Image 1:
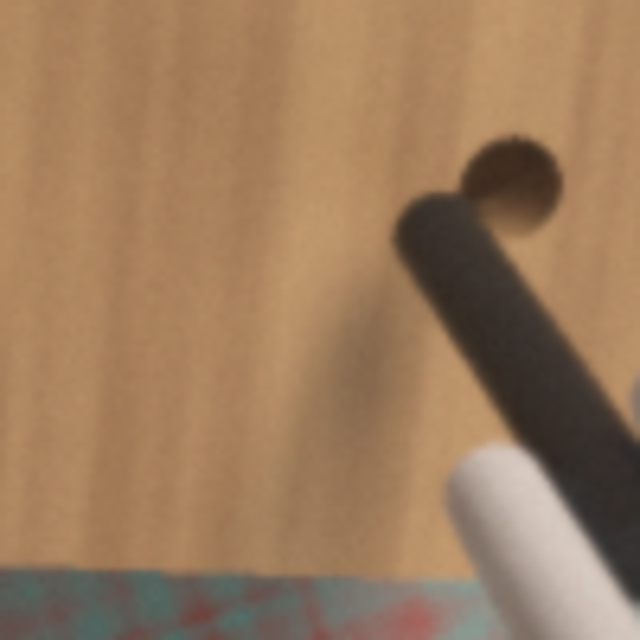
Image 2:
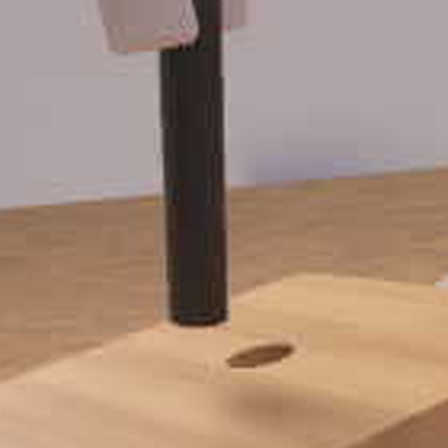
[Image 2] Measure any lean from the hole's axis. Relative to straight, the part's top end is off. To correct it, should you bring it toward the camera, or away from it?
away
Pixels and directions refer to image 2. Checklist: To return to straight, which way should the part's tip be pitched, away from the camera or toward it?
The tip should be pitched 5° toward the camera.
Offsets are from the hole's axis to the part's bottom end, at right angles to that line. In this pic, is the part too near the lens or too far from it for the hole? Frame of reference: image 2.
Too near
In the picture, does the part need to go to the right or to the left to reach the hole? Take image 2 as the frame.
It needs to go to the right.
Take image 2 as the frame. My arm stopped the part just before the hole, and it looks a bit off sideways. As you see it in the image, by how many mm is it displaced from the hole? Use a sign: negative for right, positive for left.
+6.0 mm
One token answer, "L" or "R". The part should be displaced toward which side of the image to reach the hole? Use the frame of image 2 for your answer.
R
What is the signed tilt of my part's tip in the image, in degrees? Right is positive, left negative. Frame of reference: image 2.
-11°
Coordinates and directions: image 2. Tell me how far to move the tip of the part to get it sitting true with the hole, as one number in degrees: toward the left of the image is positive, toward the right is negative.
-11°
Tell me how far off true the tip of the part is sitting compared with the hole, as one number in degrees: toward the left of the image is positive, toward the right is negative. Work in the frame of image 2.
11°
